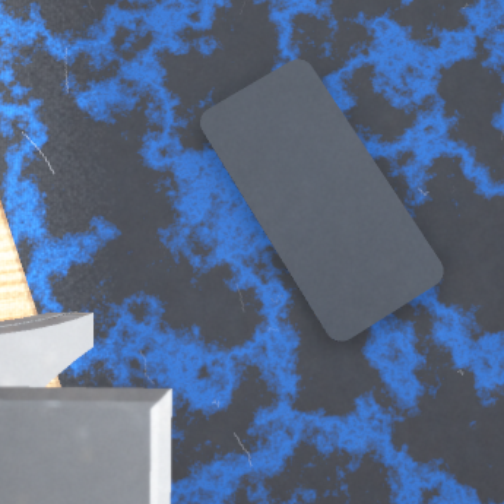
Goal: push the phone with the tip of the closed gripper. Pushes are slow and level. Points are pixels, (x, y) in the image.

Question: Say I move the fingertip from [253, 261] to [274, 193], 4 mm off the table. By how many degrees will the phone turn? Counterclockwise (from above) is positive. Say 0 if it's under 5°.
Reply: -17
